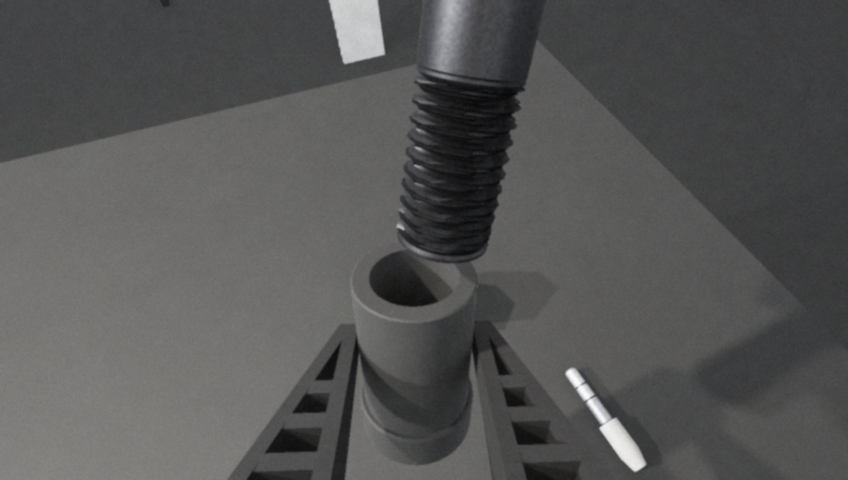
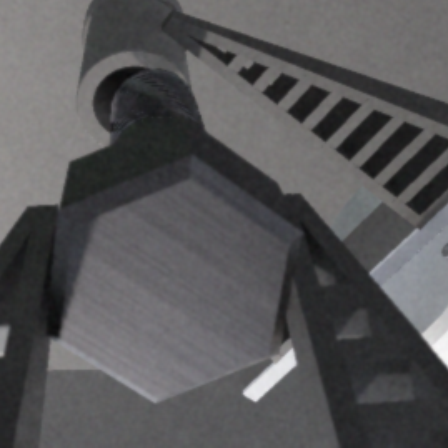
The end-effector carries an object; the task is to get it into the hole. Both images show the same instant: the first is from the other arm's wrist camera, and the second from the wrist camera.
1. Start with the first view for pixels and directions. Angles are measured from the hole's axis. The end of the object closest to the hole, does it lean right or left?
It leans left.
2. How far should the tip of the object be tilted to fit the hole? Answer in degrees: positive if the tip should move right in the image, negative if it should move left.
+7.7°
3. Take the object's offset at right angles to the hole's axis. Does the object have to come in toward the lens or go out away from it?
out
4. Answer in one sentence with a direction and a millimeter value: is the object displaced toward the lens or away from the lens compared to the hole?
It is displaced 1.0 mm toward the lens.
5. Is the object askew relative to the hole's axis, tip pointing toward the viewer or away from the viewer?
toward
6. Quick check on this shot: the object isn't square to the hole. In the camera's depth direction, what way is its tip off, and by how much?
Toward the camera, 5.8°
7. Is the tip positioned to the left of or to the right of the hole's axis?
right
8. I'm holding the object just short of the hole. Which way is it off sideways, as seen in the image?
Right.
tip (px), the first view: [441, 240]
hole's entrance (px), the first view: [414, 275]
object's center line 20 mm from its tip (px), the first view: [457, 148]
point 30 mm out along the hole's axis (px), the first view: [411, 151]
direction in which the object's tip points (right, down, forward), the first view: [-0.13, 0.87, 0.48]
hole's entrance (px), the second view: [134, 104]
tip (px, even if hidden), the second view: [154, 108]
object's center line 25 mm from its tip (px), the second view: [158, 149]
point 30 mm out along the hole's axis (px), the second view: [134, 171]
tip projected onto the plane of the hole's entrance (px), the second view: [153, 88]
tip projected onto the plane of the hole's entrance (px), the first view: [440, 278]
